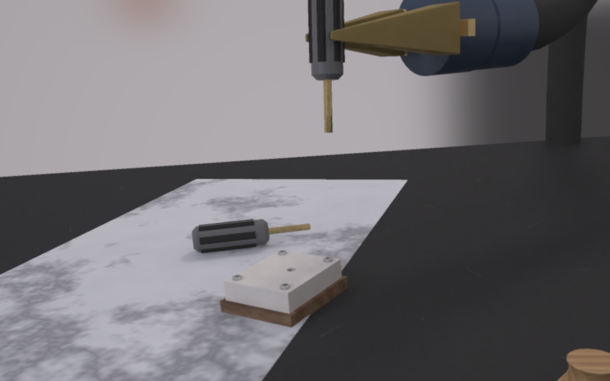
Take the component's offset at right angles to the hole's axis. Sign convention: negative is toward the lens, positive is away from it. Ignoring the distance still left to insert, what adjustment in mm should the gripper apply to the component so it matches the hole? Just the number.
-33
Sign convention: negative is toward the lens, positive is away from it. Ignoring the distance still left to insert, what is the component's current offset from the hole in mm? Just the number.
33
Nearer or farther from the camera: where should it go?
nearer
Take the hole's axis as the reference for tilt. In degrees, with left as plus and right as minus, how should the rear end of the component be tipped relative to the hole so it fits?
+3°
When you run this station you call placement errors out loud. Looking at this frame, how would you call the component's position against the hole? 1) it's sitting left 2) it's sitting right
2
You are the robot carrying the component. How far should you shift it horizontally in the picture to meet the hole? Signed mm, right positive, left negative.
-28 mm
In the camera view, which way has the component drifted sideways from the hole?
To the right
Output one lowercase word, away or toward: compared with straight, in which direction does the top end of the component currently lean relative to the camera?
away
